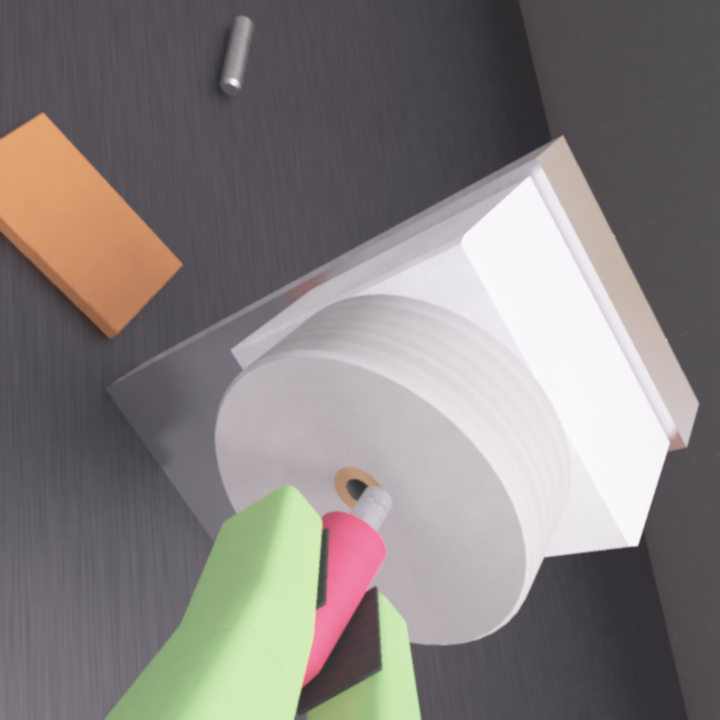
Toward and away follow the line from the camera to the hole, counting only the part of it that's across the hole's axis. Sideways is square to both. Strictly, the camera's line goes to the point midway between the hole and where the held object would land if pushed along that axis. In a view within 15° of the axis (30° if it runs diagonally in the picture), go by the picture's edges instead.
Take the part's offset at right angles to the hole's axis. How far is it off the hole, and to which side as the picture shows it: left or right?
3.4 mm to the right
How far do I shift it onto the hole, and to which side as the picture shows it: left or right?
3.4 mm to the left
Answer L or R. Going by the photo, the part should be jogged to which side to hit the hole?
L
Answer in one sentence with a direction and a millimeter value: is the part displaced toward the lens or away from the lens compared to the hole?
It is displaced 7.0 mm toward the lens.
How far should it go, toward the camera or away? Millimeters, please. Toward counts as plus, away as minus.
-7.0 mm
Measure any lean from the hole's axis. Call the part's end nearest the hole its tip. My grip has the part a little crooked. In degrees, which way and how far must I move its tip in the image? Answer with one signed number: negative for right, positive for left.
-4.0°
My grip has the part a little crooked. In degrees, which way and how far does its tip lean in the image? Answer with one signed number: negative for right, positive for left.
4.0°
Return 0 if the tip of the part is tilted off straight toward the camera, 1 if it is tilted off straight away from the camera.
0
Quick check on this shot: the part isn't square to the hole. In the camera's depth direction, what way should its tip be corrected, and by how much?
Away from the camera, 2.1°
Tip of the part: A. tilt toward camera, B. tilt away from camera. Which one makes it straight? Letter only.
B
